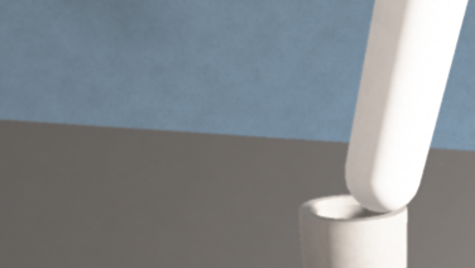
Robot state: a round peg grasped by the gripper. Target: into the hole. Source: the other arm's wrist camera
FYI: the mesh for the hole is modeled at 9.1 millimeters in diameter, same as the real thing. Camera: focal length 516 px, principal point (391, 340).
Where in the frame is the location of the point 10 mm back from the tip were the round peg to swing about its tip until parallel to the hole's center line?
(373, 112)
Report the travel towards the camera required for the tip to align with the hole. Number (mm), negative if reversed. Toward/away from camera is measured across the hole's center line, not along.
-6
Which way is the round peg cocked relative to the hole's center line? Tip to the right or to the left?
left
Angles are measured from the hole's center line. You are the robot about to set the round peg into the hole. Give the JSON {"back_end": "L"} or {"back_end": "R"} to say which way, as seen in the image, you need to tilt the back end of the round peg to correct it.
{"back_end": "L"}
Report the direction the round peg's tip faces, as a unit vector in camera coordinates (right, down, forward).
[-0.23, 0.81, 0.55]
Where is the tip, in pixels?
(374, 208)
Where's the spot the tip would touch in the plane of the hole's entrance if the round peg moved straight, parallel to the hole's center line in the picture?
(375, 220)
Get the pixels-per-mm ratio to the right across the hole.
8.0
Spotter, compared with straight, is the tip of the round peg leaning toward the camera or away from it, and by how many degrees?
Away from the camera, 7°
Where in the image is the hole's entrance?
(352, 207)
